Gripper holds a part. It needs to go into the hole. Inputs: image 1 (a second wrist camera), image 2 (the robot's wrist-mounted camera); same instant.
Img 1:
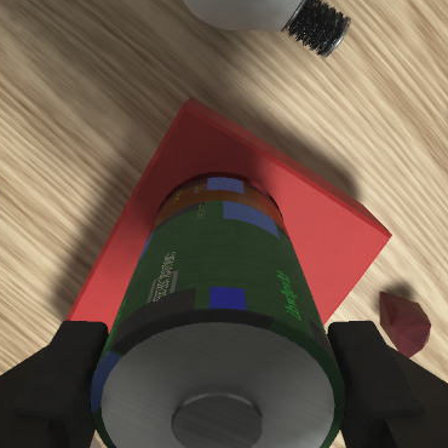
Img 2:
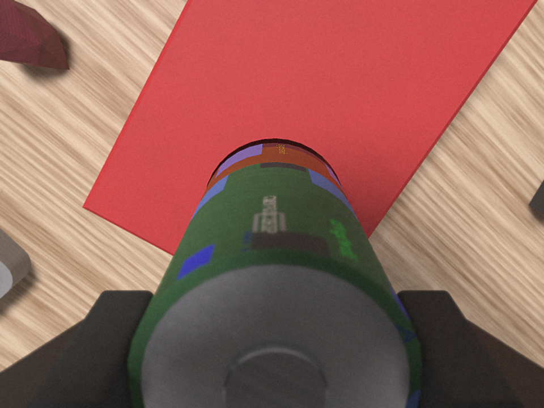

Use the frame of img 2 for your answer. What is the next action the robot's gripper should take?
It's lined up and straight, so push it straight in.
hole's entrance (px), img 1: (218, 236)
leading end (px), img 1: (218, 242)
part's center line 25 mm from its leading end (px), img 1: (218, 290)
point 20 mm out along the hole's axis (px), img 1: (218, 270)
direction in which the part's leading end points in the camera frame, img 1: [0.00, -0.37, 0.93]
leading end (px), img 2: (274, 213)
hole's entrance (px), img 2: (274, 207)
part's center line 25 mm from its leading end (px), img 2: (274, 256)
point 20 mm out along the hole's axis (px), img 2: (274, 238)
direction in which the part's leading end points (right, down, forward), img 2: [0.00, -0.30, 0.95]
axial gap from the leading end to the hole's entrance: 0.0041 m
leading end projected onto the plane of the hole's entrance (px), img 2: (274, 207)
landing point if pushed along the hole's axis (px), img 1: (218, 236)
